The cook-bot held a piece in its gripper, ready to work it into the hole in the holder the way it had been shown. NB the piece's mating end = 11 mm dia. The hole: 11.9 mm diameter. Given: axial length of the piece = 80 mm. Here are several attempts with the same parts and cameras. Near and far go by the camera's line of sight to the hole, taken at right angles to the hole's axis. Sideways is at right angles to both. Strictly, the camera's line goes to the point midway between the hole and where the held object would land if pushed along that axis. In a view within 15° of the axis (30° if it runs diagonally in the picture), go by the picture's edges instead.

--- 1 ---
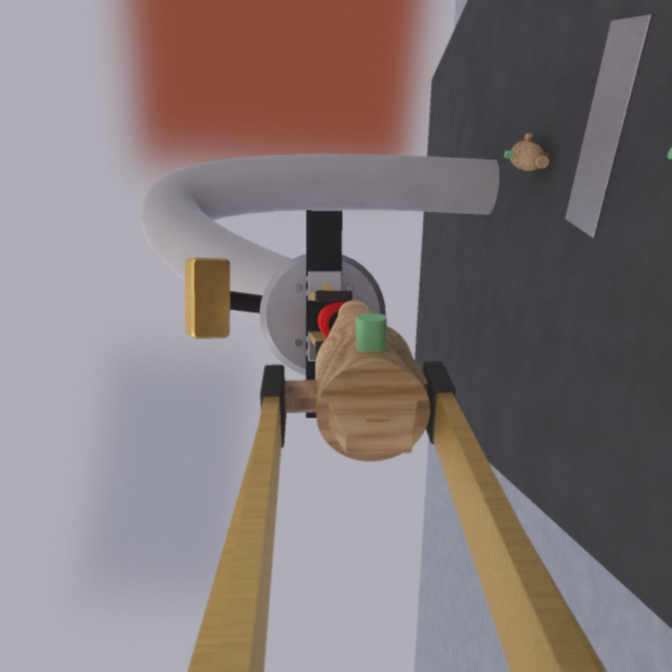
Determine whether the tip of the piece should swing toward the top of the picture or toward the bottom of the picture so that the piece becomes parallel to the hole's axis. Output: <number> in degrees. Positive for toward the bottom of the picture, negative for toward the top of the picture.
19.3
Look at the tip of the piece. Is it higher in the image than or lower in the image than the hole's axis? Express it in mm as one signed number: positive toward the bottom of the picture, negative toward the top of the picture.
-5.0
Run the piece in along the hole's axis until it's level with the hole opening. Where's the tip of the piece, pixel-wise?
(346, 312)

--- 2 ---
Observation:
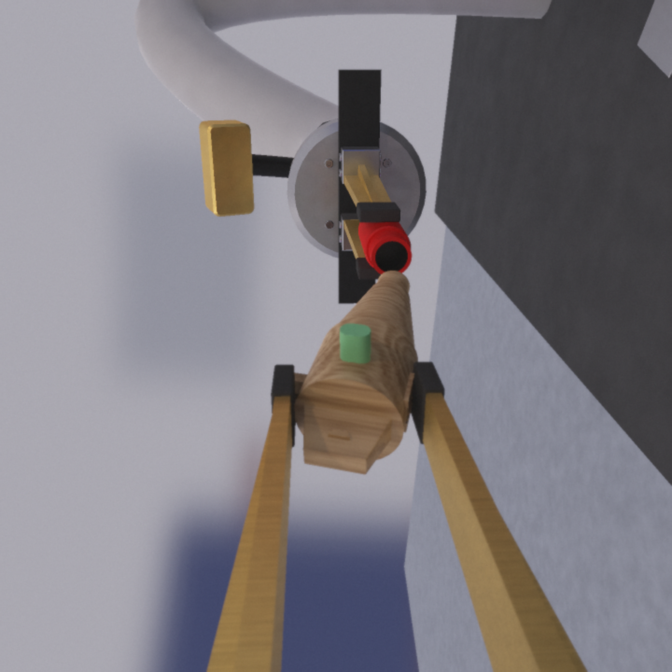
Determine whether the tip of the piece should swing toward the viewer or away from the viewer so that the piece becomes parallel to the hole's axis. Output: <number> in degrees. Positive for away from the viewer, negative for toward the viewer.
4.2
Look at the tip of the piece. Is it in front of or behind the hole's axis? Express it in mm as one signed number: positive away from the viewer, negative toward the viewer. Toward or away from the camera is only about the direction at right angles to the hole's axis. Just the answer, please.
3.0
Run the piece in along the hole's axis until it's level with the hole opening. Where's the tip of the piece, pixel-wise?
(387, 267)

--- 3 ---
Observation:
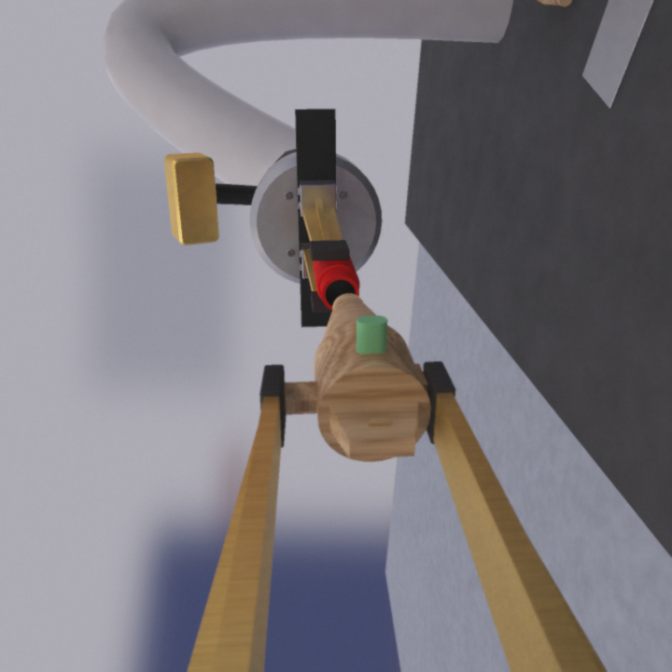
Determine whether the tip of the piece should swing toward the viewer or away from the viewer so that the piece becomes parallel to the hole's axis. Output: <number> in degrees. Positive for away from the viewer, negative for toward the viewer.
2.4
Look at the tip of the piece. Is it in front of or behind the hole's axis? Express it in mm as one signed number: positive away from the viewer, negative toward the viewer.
-4.0
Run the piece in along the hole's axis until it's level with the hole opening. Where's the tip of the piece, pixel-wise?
(341, 283)

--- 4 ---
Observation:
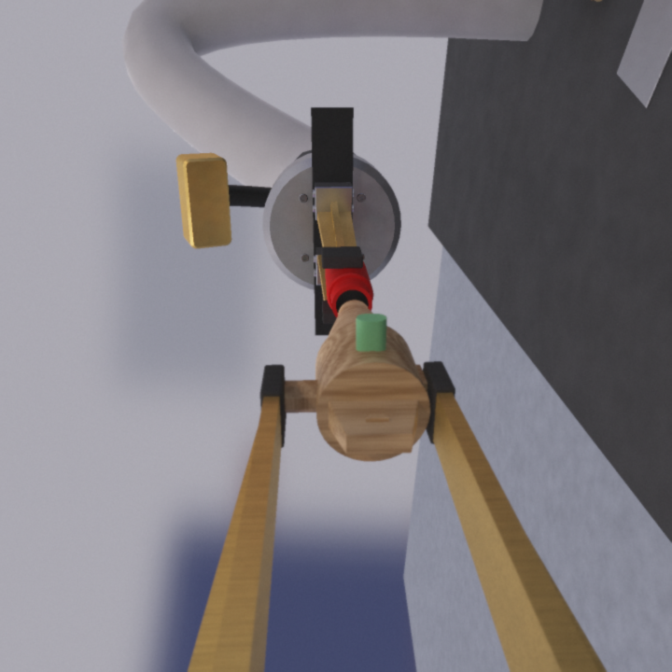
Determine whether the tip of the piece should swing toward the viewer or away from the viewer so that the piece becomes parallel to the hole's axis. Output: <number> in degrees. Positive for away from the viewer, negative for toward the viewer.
0.0
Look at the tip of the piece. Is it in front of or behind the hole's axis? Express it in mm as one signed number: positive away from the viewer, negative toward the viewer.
0.0
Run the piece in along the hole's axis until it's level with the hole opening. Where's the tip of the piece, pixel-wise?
(352, 305)

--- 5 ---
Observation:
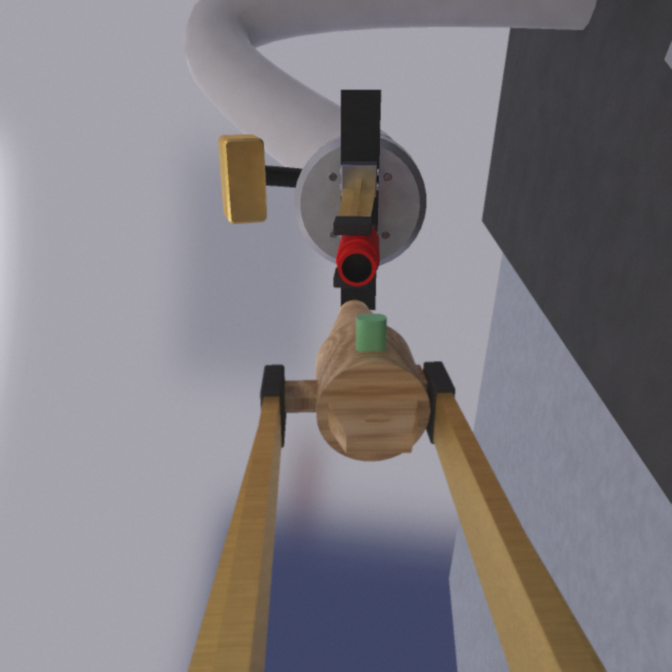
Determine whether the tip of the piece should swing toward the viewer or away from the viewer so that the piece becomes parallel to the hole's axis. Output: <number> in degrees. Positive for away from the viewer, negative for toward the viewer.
-0.9
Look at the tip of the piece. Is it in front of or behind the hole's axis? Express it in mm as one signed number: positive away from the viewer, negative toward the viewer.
7.7
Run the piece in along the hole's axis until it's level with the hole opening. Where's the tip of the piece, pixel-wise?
(356, 287)

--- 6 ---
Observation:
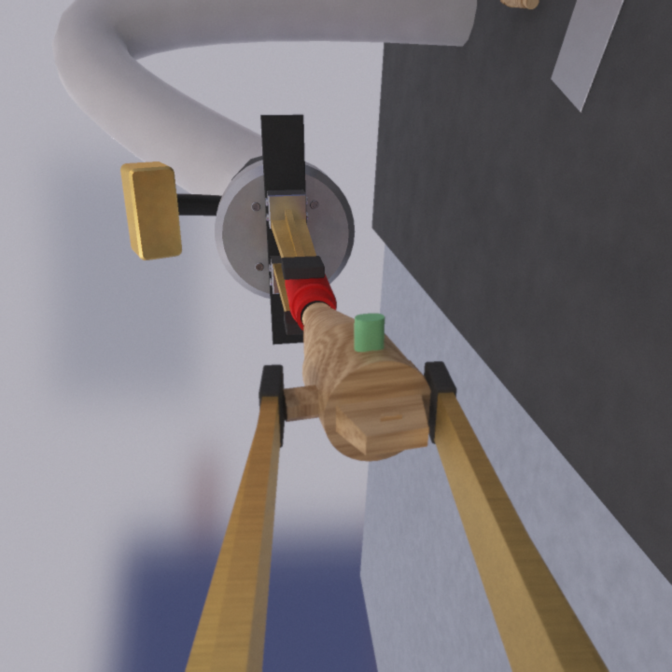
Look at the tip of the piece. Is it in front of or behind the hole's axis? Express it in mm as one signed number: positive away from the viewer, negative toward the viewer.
-2.8
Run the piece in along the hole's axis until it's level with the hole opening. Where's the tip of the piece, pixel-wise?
(315, 309)

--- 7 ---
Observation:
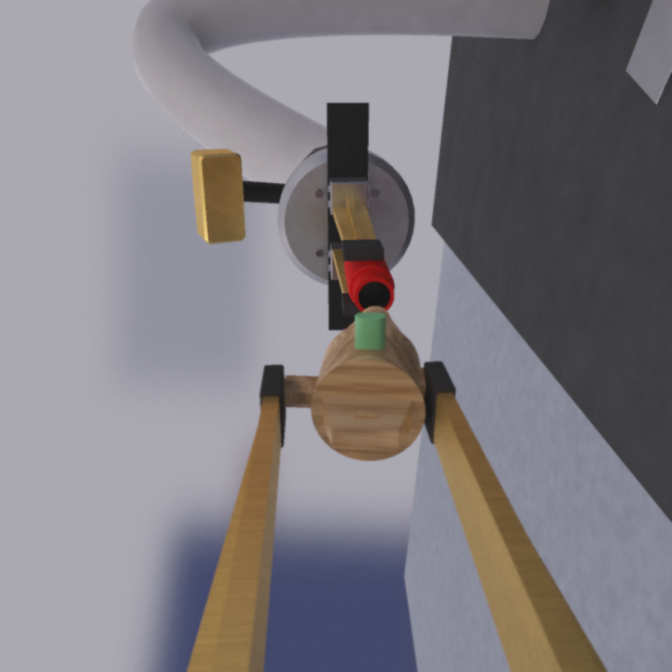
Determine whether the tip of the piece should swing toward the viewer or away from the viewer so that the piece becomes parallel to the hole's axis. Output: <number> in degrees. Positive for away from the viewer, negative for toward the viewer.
-4.4
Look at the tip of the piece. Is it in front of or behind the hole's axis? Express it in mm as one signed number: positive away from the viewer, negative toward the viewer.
3.9
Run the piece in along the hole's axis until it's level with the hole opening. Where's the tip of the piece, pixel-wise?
(371, 307)

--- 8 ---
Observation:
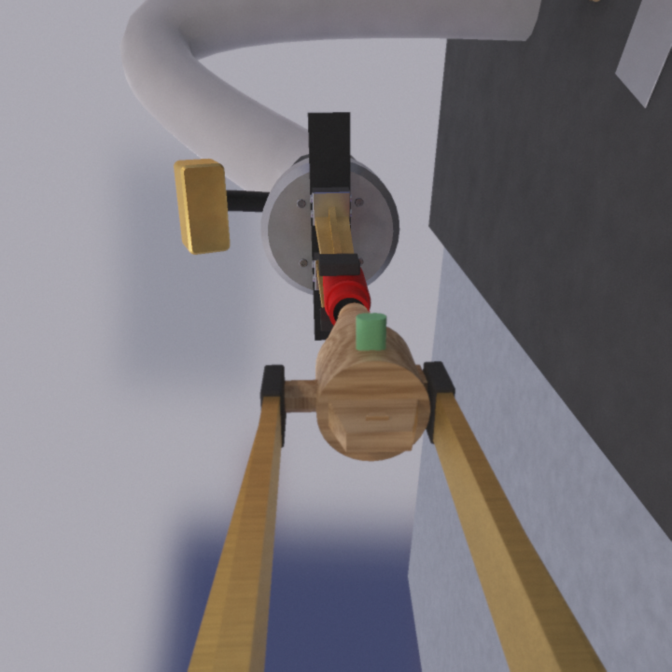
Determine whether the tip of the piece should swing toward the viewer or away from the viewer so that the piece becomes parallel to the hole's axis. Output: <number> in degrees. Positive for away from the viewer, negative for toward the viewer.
-1.2
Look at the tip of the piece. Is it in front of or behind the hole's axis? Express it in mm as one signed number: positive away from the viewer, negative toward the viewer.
-1.0
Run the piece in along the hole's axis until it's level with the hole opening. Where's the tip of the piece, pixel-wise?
(352, 309)
